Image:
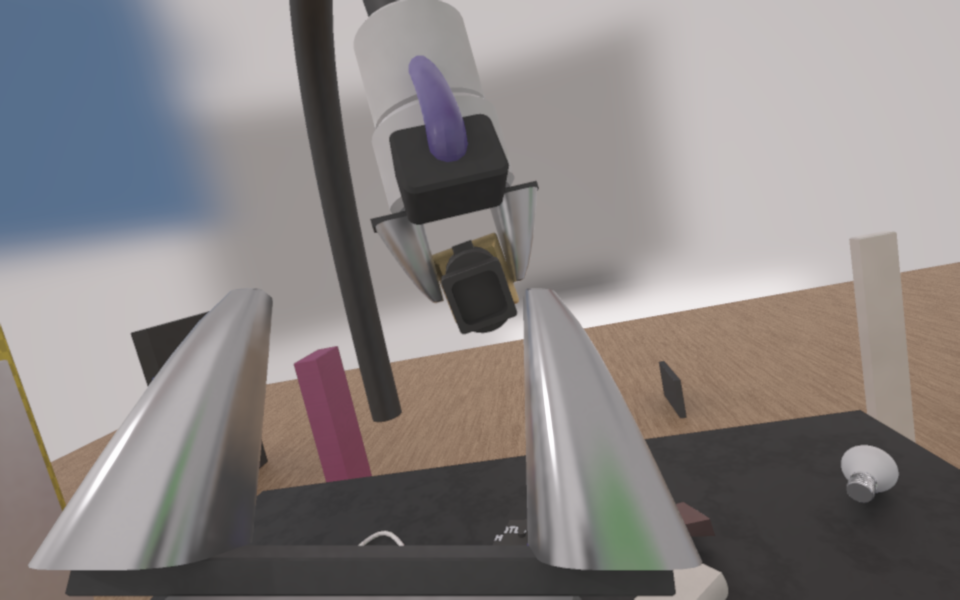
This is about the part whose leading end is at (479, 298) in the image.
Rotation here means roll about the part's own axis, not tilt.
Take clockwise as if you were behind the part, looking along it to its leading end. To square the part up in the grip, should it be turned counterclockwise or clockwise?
Counterclockwise
